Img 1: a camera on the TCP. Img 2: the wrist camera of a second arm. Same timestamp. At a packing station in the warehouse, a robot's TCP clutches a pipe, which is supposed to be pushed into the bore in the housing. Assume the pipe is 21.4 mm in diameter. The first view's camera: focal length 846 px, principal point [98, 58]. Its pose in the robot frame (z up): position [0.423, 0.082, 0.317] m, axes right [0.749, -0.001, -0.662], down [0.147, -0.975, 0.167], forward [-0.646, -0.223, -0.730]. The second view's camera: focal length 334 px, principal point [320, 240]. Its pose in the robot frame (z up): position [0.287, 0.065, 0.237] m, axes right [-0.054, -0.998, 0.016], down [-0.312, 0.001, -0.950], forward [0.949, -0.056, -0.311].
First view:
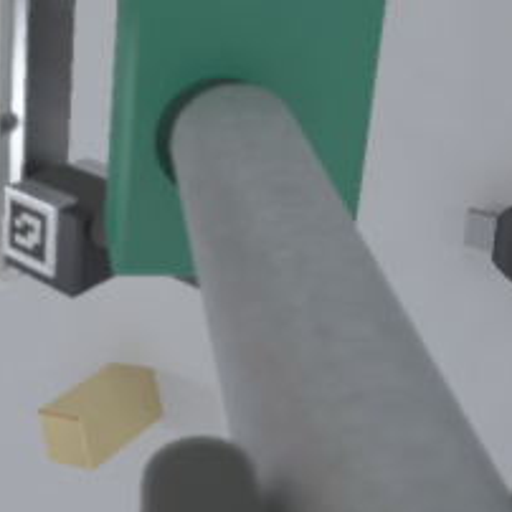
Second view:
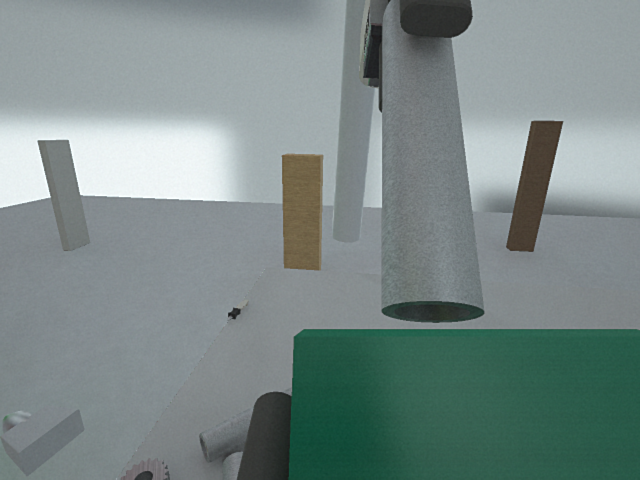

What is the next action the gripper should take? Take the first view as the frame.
Tilt the pipe's rear end 3° right and 4° up in the image, pivoting on its tip. Move the pipe 1.2 mm left and 1.8 mm down in the image. Then slide it straight in.
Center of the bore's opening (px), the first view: [218, 139]
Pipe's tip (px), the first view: [234, 143]
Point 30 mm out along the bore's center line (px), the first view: [261, 210]
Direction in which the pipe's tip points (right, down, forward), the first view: [-0.01, -0.32, 0.95]
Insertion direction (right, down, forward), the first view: [-0.07, -0.25, 0.97]
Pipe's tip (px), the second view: [430, 313]
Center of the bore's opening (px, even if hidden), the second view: [446, 345]
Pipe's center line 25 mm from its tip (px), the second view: [425, 213]
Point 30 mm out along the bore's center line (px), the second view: [425, 220]
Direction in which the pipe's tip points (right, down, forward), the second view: [-0.08, 0.91, -0.41]
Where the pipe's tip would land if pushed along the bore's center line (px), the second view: [435, 346]
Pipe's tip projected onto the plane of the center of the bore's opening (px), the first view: [225, 129]
